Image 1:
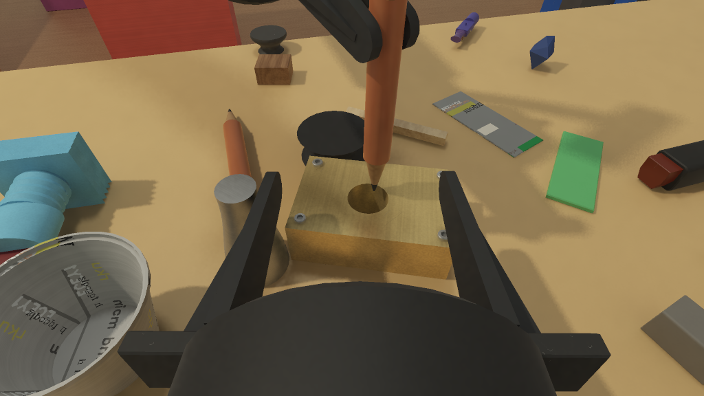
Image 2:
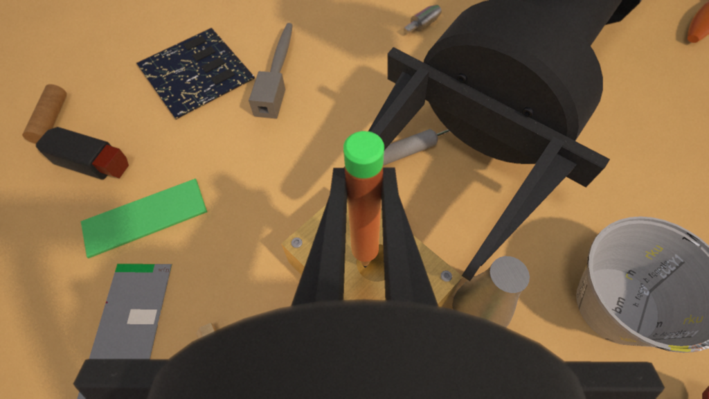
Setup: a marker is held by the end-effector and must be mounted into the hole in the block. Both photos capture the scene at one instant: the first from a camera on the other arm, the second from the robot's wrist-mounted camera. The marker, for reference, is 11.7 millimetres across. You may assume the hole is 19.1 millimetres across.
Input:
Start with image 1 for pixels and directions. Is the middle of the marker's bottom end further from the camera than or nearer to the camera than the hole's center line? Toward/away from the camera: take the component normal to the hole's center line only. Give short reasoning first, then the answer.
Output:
Image 1: leading end at (373, 190), hole at (367, 198)
Image 2: leading end at (365, 266), hole at (376, 262)
Let g be the gap along the axis, d the offset away from image 1's camera, and s the offset to the right in image 1
s ≈ 2.6 mm
In image 1 it looks 3.8 mm out along the axis: 0.68 g + 0.73 d - 0.01 s = 3.8
In image 2 it looks -2.4 mm out along the axis: 0.37 g - 0.75 d + 0.55 s = -2.4
Solving: g = 0.1 mm, d = 5.2 mm
=> Further
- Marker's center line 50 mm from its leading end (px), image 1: (380, 96)
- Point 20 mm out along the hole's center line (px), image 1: (369, 166)
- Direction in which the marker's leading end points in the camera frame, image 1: [-0.01, 0.68, 0.73]
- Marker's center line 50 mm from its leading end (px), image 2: (364, 217)
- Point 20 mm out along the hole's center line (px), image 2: (377, 245)
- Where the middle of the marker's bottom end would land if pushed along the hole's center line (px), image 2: (365, 266)
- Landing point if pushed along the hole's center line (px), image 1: (373, 190)

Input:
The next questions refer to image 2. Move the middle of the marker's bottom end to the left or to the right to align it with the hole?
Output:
Right

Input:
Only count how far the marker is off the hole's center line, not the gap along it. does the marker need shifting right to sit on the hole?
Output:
yes
